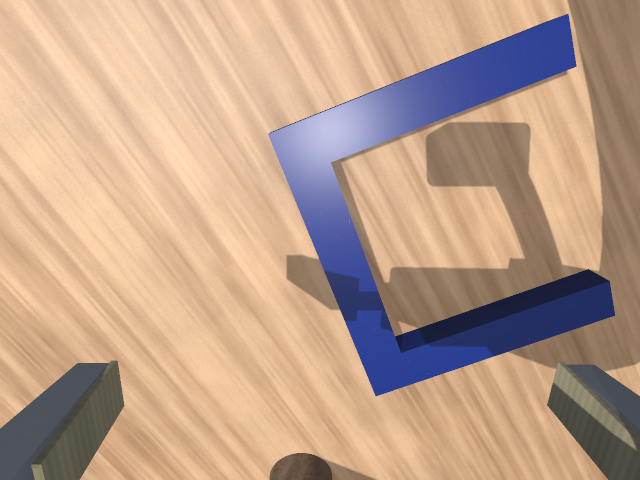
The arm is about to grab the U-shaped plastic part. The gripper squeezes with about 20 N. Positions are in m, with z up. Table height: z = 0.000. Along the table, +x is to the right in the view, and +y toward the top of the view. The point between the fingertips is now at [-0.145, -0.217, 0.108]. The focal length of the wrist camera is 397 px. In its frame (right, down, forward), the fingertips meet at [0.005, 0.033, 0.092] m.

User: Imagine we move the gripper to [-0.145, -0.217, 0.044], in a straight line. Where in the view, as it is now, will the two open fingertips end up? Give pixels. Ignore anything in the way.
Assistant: [195, 271] and [454, 275]

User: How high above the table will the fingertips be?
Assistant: 0.044 m

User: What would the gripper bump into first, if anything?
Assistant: Nothing
